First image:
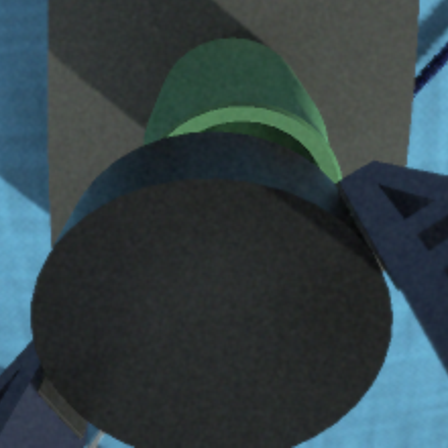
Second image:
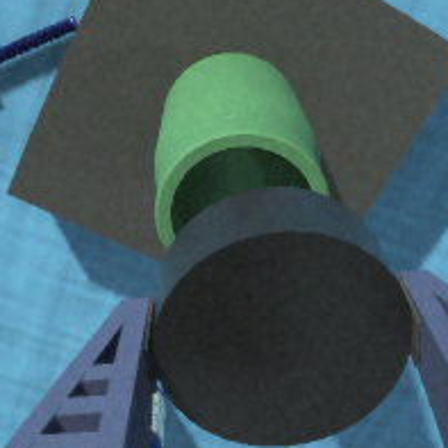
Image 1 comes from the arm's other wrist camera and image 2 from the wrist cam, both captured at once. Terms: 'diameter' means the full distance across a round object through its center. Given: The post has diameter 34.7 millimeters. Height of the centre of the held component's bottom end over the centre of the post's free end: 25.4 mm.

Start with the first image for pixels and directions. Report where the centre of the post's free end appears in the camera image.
x=240, y=202
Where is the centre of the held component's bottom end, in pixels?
x=212, y=271
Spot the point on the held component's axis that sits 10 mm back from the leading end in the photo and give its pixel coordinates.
x=211, y=312
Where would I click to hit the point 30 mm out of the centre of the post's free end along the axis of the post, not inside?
x=250, y=293
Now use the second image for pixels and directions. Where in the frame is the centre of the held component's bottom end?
x=273, y=294
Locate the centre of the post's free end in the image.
x=243, y=215
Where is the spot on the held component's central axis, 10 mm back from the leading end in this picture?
x=280, y=327
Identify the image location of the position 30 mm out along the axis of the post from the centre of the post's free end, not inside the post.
x=253, y=295
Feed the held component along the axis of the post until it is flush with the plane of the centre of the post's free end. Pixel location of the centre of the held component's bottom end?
x=262, y=227
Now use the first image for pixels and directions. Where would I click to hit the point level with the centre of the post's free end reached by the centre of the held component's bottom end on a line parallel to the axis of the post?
x=213, y=198
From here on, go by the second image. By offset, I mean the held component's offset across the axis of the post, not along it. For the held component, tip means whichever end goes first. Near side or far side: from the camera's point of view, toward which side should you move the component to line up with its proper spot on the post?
Near side
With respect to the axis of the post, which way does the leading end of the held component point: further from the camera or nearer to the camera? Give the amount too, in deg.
0.2° further
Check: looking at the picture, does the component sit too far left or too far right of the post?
Too far right
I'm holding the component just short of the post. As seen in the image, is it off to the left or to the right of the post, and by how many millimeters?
To the right, 3 mm
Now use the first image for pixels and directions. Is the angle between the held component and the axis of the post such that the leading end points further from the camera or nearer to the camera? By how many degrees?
0.5° nearer
